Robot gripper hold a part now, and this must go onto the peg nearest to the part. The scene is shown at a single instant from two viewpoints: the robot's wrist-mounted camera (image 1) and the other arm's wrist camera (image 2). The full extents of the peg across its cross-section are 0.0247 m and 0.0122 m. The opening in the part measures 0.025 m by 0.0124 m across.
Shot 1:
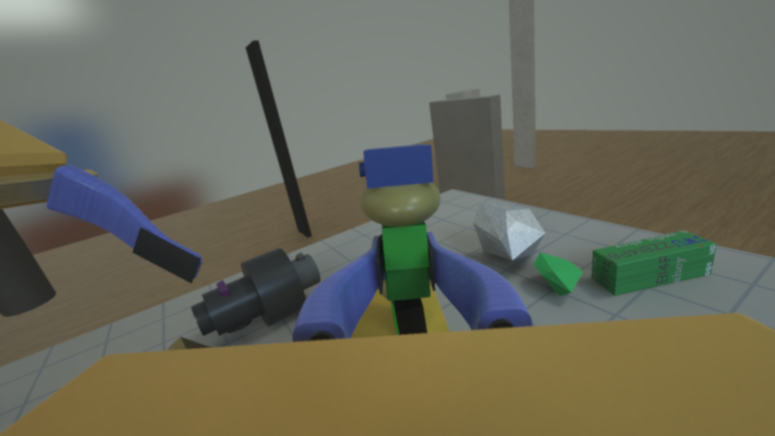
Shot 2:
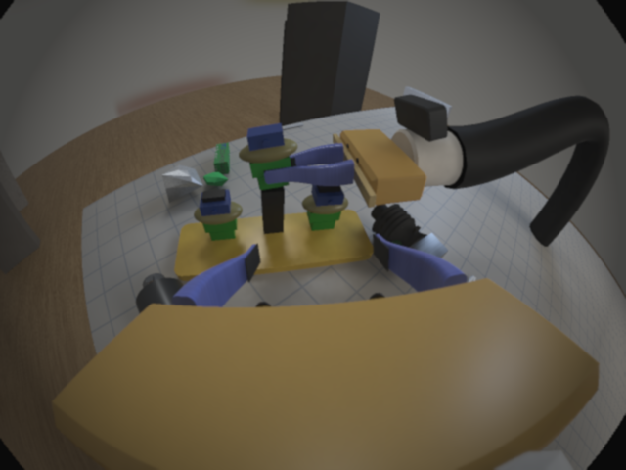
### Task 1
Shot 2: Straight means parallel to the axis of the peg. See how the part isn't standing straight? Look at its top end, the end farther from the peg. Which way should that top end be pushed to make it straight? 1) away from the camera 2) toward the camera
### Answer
2

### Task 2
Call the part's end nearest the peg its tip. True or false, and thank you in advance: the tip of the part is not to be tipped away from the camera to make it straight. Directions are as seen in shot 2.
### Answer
False

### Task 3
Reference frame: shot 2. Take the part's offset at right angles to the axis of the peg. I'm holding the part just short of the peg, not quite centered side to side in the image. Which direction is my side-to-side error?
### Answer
Rightward.

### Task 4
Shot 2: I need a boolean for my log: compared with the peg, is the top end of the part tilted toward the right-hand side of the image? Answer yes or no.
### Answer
no

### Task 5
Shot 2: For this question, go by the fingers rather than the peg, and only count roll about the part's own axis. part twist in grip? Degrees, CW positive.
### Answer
-2°

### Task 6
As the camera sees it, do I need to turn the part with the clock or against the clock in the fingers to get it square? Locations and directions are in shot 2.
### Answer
with

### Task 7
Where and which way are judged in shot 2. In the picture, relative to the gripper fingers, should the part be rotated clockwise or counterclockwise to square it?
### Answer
It should be rotated clockwise.

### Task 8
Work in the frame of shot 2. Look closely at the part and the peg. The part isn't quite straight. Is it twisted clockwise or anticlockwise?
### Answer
clockwise

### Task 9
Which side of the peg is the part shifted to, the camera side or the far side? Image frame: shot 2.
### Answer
The far side, 1.3 mm.

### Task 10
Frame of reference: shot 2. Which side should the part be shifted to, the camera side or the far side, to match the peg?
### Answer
The camera side, 1.3 mm.

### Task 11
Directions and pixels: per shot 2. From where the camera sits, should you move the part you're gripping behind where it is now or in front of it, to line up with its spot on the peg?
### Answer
In front
